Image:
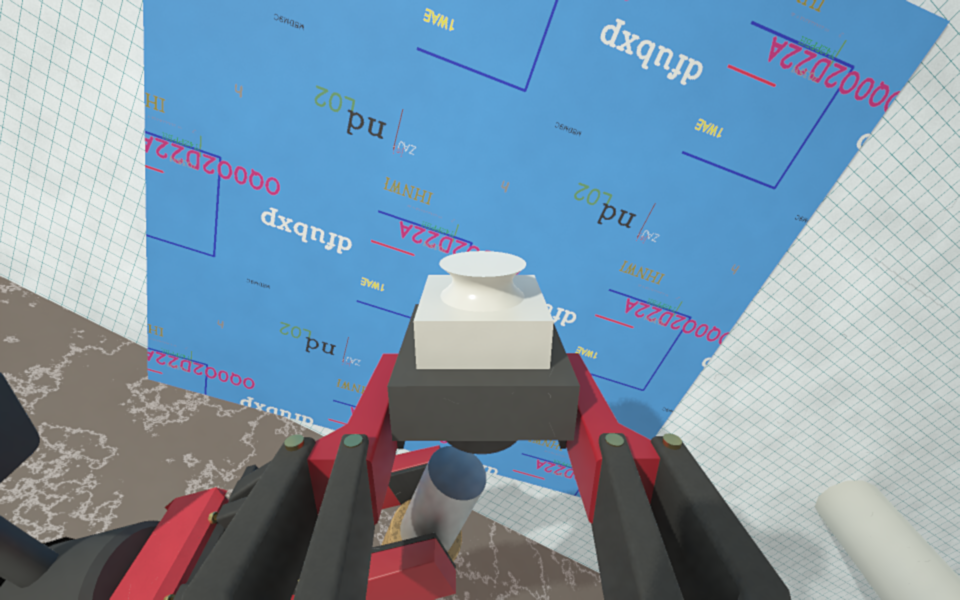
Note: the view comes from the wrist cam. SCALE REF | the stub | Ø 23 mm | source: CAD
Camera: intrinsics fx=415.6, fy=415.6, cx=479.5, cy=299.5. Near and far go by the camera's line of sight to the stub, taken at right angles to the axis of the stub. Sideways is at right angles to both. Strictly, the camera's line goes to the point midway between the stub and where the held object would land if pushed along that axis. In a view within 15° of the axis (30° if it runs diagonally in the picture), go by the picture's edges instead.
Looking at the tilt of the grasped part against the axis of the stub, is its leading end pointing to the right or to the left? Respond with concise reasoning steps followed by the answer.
Leading end at [481, 425]
50 mm back along its center line: [482, 300]
If it were straight, that would be at [535, 318]
The difference has a component of 56.2 px to the left
At about 3.12 px/mm, that's 56.2 / 3.12 = 18.0 mm
Its tail end leans asin(18.0 / 50) = 21° that way, so its leading end points to the right
Answer: right

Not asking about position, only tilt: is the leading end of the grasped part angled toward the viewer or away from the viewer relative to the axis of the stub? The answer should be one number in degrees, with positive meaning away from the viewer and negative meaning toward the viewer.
-1

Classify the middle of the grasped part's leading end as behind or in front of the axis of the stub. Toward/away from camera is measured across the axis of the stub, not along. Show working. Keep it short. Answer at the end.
Leading end at [481, 425], stub at [457, 471]
Gap along the axis ≈ 17.1 mm
Pushed straight on, it lands at [466, 454]
Its miss has a component of 18.9 px away from the viewer
Scale that way ≈ 2.09 px/mm
Offset = 18.9 / 2.09 = 9.0 mm
Answer: behind

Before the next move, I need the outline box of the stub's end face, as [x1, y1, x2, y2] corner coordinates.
[428, 445, 486, 500]

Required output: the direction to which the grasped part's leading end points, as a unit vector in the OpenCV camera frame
[-0.01, 0.93, 0.38]

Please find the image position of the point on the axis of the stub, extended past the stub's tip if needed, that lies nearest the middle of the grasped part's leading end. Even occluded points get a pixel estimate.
[473, 441]
